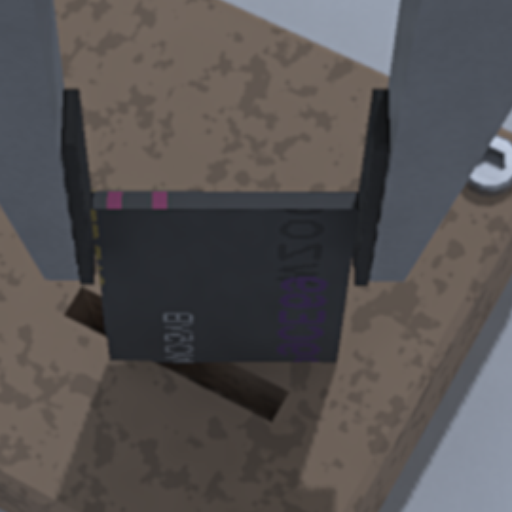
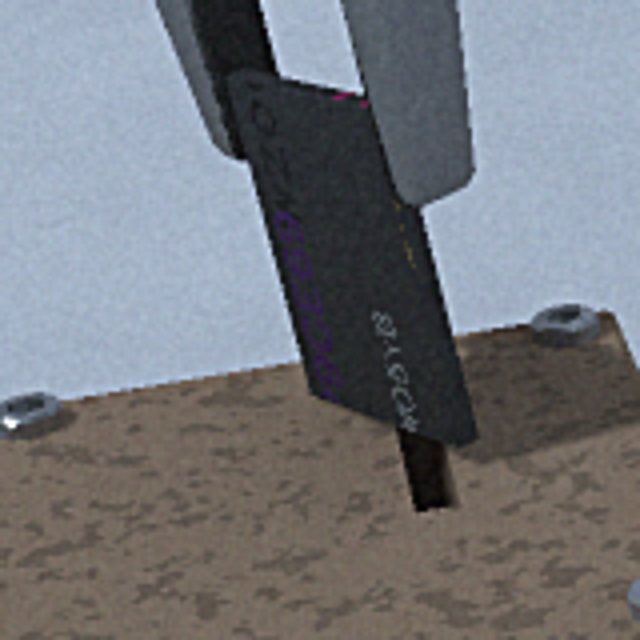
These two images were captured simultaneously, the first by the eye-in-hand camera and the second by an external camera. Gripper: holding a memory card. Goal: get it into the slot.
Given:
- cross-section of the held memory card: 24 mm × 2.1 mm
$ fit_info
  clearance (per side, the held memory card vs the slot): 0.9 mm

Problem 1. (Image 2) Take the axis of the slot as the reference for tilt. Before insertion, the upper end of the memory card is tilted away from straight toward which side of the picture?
Left

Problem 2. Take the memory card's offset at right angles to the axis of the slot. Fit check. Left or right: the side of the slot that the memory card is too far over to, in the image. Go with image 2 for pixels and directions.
Left

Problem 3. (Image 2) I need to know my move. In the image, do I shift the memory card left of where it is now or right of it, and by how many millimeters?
Right of it, 2 mm

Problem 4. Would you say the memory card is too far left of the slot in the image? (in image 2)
Yes

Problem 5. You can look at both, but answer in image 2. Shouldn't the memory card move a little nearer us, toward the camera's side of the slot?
Yes

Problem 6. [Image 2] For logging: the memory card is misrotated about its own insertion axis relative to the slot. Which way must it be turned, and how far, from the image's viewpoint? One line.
clockwise 29 degrees
